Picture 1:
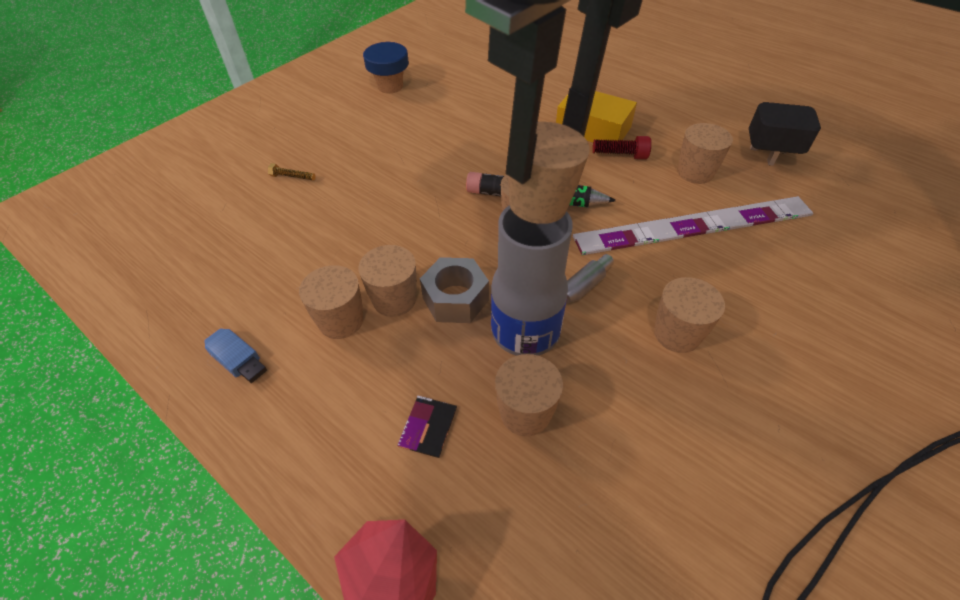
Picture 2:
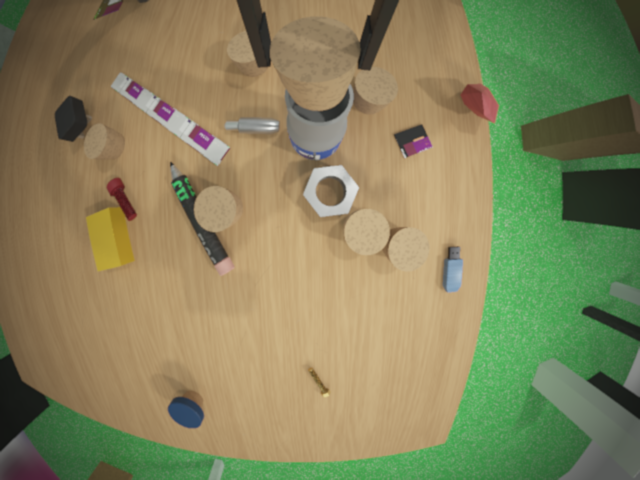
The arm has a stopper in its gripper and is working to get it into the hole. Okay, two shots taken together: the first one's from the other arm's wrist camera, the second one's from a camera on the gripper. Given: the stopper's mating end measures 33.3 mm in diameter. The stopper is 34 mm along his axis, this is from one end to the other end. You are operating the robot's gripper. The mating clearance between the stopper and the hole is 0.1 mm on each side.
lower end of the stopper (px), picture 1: [537, 203]
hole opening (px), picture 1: [535, 223]
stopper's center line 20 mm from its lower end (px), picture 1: [544, 170]
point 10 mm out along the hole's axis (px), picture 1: [536, 208]
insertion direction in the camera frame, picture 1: [0.01, 0.62, 0.78]
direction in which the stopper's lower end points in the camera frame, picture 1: [-0.07, 0.63, 0.77]
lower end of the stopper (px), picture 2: [317, 86]
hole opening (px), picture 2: [319, 94]
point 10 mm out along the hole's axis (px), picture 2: [319, 87]
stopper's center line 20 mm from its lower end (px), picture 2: [316, 65]
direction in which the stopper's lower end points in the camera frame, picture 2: [0.03, -0.07, 1.00]
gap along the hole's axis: 12 mm
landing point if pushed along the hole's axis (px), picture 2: [317, 95]
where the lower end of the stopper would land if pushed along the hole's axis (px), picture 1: [536, 221]

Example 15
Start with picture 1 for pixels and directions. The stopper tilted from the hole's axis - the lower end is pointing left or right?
left

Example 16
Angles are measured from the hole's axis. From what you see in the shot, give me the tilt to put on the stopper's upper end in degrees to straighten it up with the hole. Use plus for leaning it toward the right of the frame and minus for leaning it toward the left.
-4.9°

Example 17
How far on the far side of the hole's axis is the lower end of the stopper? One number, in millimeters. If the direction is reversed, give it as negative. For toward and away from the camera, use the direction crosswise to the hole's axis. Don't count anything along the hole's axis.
+1

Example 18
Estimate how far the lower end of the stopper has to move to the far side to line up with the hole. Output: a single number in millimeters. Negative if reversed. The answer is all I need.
-1

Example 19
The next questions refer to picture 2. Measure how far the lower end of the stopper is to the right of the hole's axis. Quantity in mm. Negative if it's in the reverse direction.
-1

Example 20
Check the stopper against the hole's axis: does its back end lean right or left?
left

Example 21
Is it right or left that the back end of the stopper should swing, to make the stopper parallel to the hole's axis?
right
